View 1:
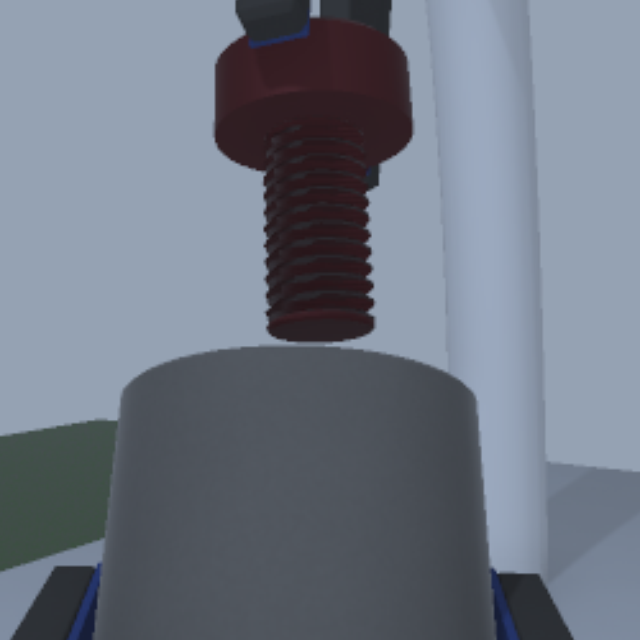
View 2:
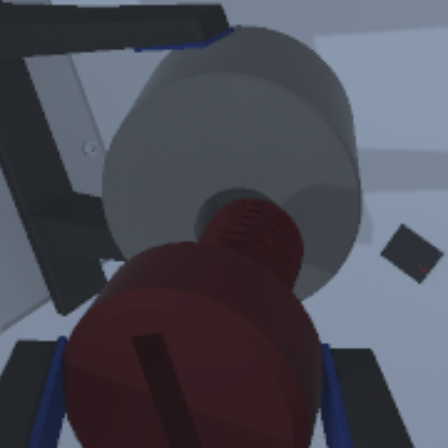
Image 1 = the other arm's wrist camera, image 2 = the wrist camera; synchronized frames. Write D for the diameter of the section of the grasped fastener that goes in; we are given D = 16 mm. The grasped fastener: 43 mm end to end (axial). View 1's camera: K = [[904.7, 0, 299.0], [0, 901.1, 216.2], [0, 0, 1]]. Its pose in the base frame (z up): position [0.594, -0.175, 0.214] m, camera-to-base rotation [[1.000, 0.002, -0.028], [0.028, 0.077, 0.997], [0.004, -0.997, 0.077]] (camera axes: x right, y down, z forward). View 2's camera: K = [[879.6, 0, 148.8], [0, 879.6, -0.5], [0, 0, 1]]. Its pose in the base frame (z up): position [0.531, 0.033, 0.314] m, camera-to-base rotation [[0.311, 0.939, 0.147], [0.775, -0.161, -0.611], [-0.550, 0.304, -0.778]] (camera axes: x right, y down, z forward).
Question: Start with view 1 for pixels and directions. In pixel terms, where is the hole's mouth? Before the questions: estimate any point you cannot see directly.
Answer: (347, 406)
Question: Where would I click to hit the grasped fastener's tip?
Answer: (321, 331)
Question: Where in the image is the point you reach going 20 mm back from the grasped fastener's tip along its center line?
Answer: (316, 200)
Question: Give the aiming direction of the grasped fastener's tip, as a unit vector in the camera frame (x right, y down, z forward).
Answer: [0.03, 0.94, -0.35]
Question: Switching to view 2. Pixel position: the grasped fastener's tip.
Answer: (256, 241)
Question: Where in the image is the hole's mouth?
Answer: (241, 232)
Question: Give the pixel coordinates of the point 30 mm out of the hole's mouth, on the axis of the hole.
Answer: (224, 330)
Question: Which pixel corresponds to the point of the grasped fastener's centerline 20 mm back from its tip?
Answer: (225, 308)
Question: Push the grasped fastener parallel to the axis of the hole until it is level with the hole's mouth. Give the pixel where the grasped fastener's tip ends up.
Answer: (260, 208)
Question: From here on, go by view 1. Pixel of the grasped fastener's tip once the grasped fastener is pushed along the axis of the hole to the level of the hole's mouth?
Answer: (320, 416)
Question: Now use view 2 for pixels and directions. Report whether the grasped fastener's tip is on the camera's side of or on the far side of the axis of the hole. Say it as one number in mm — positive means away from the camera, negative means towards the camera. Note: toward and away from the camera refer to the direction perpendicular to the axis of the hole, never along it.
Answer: -5.2
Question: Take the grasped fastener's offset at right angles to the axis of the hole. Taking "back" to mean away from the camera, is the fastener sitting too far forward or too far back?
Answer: too far forward
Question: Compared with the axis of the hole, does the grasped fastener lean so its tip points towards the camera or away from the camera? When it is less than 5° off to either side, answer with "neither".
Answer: neither
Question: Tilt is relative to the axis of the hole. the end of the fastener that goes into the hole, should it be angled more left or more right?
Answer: left
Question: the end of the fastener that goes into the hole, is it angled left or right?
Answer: right
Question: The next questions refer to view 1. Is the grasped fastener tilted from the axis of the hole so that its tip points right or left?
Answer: right
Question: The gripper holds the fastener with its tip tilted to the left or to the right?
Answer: The tip is tilted to the right.
